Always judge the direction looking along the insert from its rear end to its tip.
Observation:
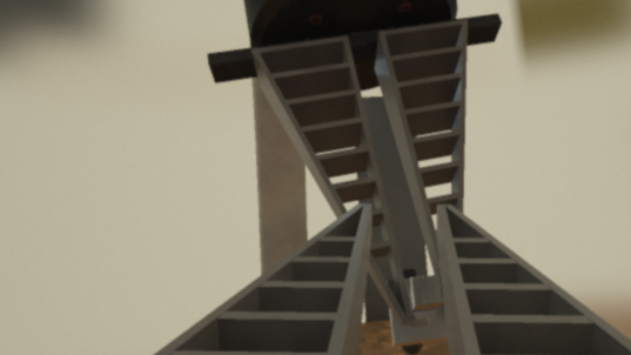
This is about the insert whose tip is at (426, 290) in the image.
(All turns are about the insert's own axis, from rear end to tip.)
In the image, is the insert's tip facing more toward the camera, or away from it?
toward
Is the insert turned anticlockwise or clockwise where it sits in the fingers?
anticlockwise
